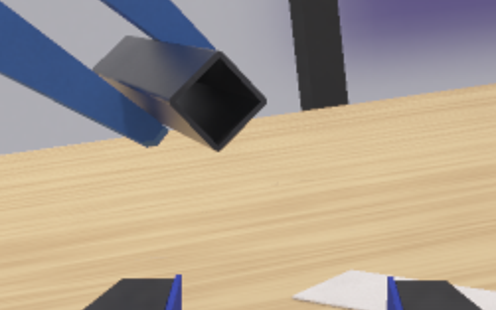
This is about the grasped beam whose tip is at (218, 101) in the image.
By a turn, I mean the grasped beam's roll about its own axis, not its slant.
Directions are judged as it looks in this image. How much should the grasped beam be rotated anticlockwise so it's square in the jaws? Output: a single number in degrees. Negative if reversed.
6.9

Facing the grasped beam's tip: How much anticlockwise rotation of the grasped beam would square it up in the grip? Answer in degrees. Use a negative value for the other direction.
6.9

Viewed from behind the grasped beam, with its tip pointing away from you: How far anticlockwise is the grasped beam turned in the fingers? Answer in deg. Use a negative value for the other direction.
6.9

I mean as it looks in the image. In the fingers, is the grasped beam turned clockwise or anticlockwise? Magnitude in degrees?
clockwise, 6.9°
